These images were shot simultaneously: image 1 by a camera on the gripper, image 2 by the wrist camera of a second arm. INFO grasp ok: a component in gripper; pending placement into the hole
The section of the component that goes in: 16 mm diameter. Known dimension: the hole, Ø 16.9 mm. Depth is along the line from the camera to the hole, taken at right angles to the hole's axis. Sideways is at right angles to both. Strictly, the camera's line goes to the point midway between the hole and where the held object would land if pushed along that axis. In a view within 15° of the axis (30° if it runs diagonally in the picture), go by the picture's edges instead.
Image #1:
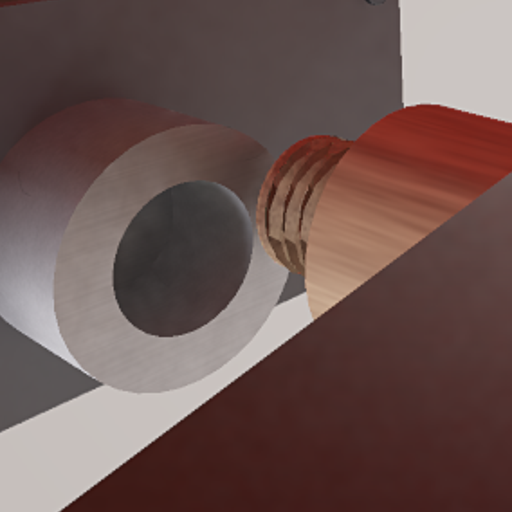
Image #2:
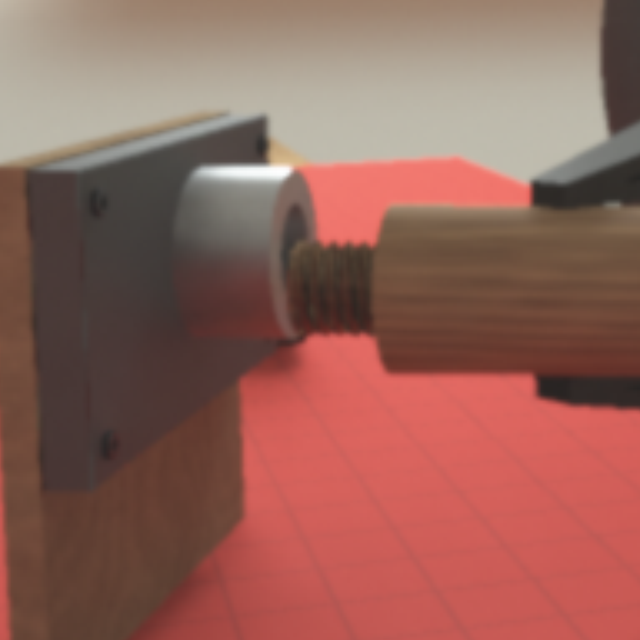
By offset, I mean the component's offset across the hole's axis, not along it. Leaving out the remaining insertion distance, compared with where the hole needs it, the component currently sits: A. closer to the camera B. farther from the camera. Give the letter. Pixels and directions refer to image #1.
B

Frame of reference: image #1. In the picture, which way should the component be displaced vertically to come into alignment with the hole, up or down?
Down

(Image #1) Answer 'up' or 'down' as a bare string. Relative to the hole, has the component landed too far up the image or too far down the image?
up

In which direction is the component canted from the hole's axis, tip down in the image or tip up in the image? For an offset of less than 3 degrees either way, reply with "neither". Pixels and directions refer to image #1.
neither
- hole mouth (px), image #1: (187, 258)
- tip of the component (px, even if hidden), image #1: (310, 201)
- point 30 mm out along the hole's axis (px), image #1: (386, 348)
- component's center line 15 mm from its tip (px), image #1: (406, 234)
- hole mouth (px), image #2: (295, 253)
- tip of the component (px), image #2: (299, 288)
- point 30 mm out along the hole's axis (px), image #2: (468, 253)
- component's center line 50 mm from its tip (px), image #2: (606, 290)
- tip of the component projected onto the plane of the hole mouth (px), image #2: (272, 287)
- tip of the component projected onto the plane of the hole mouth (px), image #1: (284, 192)

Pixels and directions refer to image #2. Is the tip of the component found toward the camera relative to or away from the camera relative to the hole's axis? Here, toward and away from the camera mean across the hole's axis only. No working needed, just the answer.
toward
